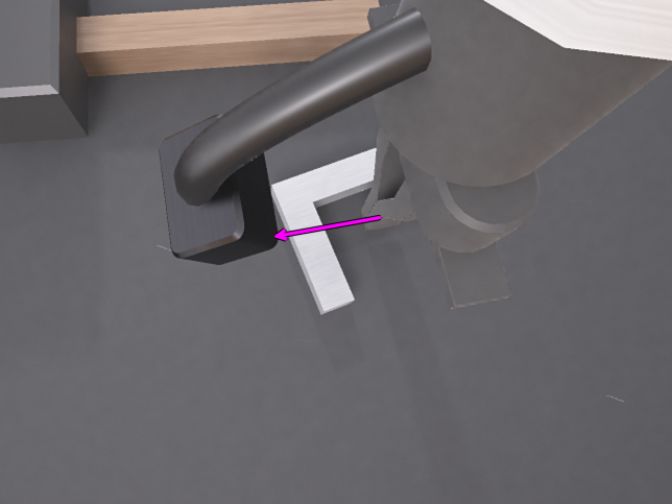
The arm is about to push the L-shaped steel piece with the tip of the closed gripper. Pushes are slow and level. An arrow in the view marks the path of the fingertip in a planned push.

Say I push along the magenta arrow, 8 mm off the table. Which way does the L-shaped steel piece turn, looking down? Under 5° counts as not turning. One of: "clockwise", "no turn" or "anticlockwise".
clockwise
